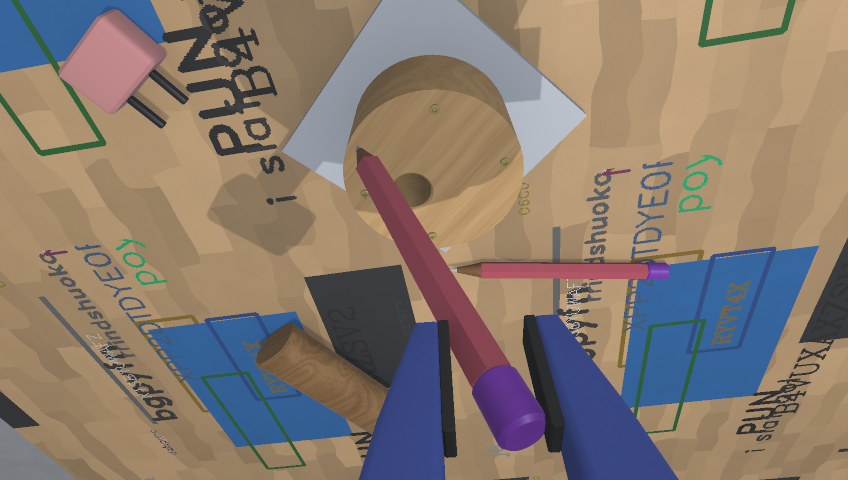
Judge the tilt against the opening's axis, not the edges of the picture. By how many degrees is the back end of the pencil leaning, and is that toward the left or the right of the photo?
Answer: 19°, toward the right.

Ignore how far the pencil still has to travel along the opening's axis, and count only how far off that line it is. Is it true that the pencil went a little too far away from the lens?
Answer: No

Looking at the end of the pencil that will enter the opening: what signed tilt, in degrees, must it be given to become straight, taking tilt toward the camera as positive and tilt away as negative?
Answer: 5°

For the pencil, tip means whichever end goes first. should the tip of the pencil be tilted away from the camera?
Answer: no

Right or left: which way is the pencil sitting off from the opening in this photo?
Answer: left
